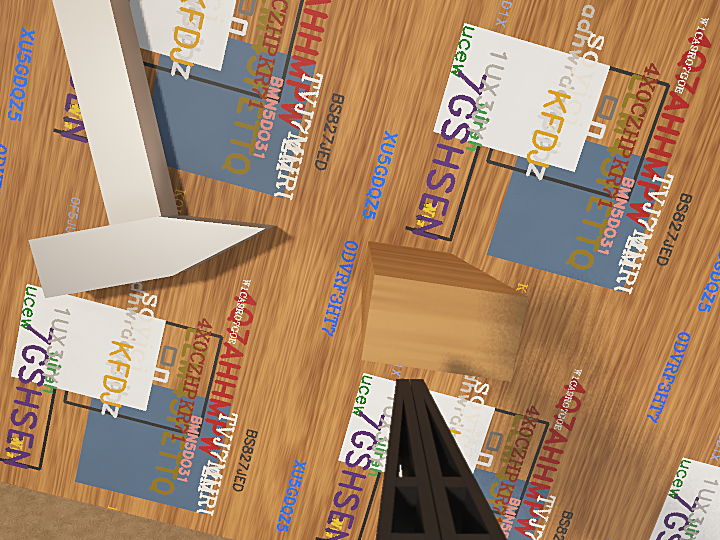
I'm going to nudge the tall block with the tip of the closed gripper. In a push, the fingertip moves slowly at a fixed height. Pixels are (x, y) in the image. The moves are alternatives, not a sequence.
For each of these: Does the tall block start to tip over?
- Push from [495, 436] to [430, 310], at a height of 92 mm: Yes.
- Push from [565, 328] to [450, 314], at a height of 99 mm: Yes.
